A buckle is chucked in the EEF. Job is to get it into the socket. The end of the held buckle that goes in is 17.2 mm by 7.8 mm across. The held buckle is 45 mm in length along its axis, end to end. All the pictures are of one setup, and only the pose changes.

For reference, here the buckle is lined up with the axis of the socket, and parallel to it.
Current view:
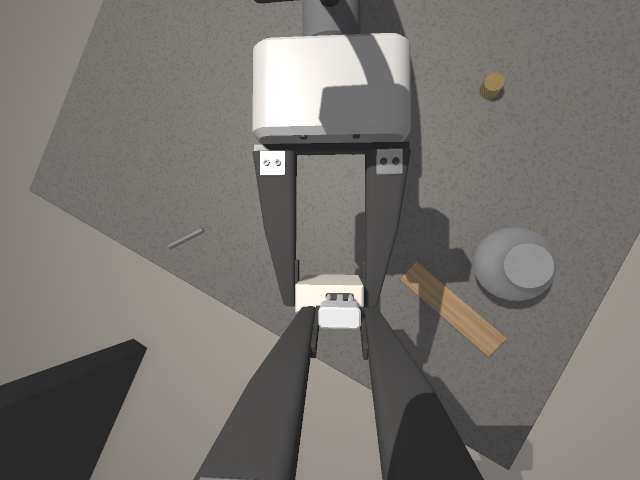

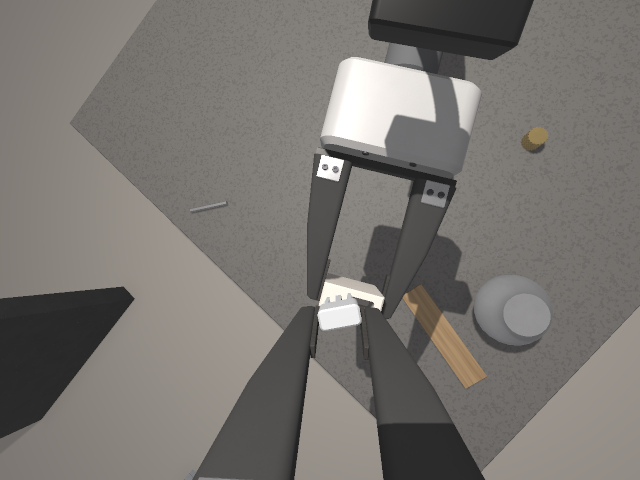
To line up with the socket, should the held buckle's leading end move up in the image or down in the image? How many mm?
down, 7 mm
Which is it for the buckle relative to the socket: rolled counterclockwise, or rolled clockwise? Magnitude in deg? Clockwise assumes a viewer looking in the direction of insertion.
counterclockwise, 26 degrees
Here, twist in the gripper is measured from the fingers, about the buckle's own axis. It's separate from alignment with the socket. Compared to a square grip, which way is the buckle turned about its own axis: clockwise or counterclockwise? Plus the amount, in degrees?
counterclockwise, 12 degrees
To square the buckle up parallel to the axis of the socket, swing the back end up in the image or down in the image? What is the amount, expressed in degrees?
down, 1 degree
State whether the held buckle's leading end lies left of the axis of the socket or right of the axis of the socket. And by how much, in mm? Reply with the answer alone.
left, 15 mm
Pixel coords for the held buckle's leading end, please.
(339, 301)
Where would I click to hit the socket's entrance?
(360, 305)
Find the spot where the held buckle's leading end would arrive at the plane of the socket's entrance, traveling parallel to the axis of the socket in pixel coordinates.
(339, 294)
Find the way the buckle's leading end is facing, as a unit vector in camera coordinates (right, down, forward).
[0.06, 0.01, 1.00]

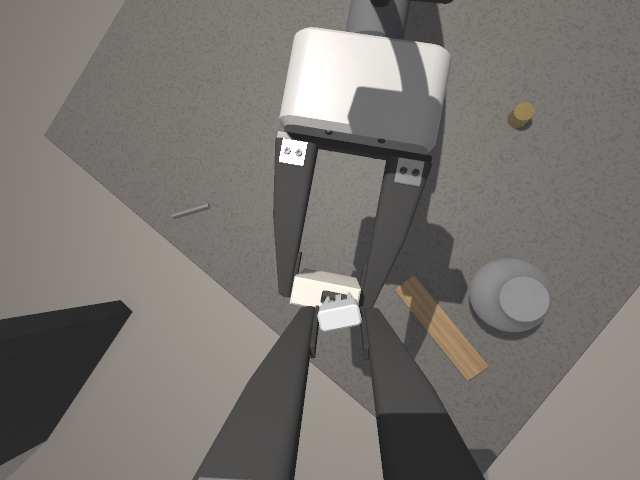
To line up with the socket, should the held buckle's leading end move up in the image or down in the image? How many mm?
0 mm
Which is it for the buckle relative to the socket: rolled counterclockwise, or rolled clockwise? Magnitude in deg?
counterclockwise, 23 degrees
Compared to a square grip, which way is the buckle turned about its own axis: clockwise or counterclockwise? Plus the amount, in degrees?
counterclockwise, 12 degrees
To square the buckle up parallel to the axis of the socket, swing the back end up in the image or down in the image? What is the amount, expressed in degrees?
0 degrees
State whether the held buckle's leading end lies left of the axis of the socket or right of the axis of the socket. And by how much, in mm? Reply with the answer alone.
right, 3 mm
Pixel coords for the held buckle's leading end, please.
(339, 300)
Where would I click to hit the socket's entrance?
(335, 299)
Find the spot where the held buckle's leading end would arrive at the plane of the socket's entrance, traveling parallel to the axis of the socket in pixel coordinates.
(339, 300)
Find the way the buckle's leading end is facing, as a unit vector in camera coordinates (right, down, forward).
[0.07, 0.00, 1.00]

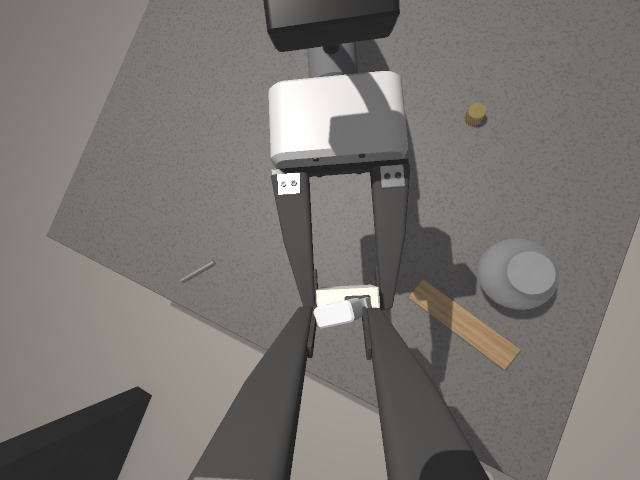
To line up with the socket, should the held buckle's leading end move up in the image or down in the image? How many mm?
0 mm
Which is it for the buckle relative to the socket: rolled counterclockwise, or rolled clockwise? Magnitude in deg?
counterclockwise, 11 degrees
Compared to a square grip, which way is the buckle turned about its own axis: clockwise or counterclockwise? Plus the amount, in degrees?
counterclockwise, 15 degrees
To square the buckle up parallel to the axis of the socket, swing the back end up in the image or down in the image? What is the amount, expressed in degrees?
up, 1 degree
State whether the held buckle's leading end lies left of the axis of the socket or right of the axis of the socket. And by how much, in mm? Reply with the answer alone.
0 mm
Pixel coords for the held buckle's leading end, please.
(359, 305)
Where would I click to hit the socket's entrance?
(357, 302)
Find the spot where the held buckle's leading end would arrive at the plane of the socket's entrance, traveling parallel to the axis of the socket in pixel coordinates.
(357, 302)
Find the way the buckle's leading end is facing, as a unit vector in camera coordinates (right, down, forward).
[0.41, 0.09, 0.91]

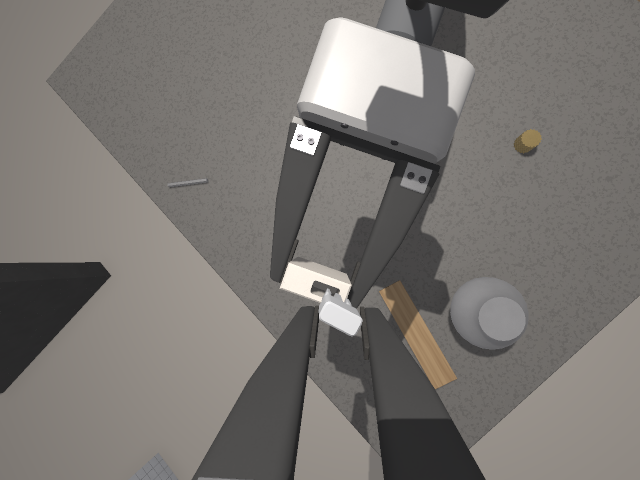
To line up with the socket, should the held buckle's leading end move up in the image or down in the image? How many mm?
up, 4 mm
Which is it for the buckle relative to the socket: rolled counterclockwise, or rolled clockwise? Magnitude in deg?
clockwise, 9 degrees
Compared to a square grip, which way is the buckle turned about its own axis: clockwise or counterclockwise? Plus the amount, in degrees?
clockwise, 28 degrees
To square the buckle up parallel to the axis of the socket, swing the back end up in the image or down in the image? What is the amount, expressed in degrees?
up, 1 degree
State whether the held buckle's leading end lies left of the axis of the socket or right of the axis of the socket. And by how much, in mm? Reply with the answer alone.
right, 7 mm
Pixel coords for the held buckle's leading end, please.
(335, 299)
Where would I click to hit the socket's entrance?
(325, 291)
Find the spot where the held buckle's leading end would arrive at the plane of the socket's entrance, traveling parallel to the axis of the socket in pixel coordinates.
(335, 297)
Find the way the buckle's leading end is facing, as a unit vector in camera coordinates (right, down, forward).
[-0.01, -0.03, 1.00]

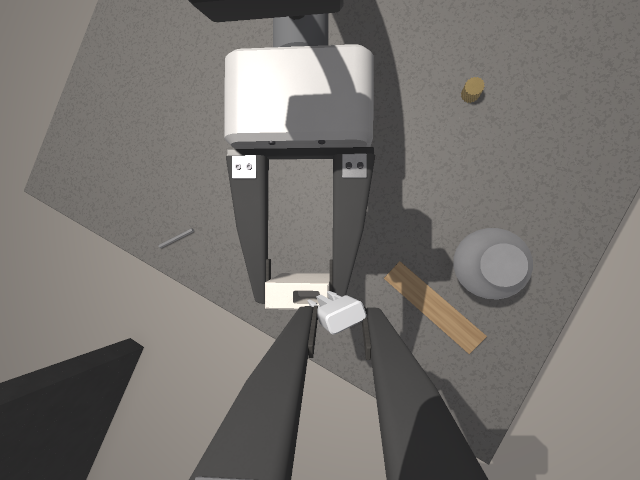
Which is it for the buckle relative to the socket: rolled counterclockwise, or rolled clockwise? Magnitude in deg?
counterclockwise, 21 degrees
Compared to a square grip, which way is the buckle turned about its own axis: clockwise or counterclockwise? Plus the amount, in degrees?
counterclockwise, 21 degrees
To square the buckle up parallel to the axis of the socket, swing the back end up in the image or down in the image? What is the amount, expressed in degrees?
0 degrees
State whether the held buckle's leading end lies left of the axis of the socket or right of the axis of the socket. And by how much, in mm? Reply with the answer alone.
right, 10 mm
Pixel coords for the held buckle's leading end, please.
(320, 300)
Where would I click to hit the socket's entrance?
(306, 297)
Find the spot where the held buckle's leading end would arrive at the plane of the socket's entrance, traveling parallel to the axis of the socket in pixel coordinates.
(321, 297)
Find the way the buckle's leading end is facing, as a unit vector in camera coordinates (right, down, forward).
[-0.29, 0.01, 0.96]
